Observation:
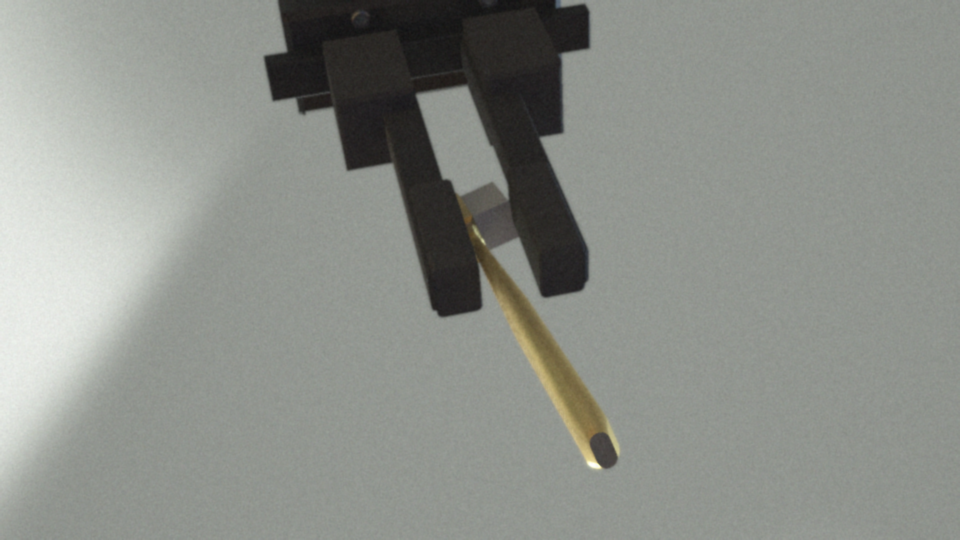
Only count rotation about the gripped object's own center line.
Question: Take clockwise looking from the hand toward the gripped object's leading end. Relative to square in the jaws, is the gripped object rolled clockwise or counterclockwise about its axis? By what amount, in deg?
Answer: clockwise, 14.9°
